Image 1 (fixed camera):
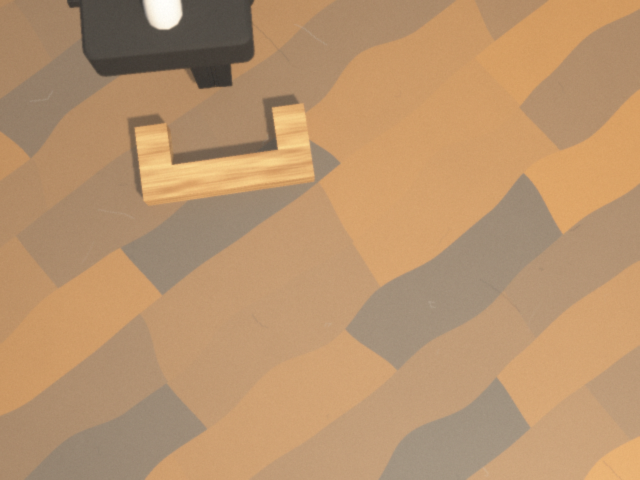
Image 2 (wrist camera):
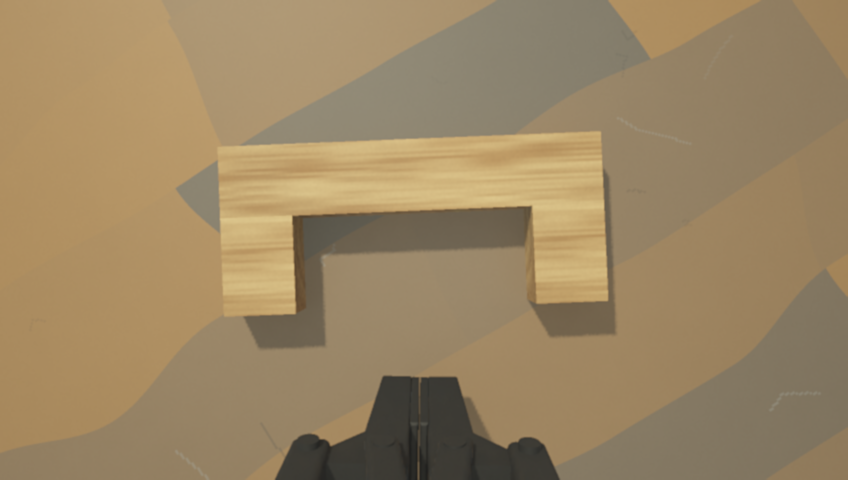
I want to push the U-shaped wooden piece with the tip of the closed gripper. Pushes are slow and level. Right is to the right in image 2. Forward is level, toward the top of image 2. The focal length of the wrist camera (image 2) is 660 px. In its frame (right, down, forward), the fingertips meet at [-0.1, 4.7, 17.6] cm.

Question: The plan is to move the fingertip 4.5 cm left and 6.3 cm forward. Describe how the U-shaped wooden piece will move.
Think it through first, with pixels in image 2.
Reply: The push goes from [419, 417] to [251, 180].
In image 2, it goes mostly up.
The center of mass is at [412, 205].
The push's line passes left of the center of mass.
Pushing up, left of the center of mass, turns it clockwise.
Answer: It slides, and turns clockwise by about 30° (seen from above).
